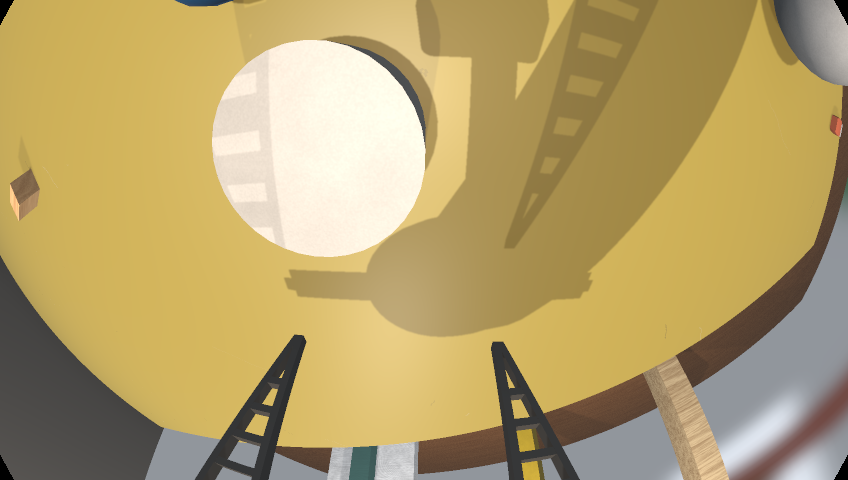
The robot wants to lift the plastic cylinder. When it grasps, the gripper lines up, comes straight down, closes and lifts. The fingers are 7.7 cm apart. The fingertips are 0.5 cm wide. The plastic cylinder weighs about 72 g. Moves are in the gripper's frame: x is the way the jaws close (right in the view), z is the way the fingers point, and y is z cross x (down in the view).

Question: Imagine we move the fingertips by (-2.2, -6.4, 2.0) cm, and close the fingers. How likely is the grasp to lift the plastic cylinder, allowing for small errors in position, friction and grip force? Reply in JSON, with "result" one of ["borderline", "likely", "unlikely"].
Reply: {"result": "likely"}

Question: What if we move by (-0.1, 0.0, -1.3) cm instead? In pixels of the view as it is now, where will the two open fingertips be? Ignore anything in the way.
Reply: (293, 363) and (492, 371)

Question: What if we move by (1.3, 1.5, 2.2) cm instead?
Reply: (350, 324) and (505, 325)

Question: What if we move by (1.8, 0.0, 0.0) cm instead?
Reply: (346, 342) and (533, 342)
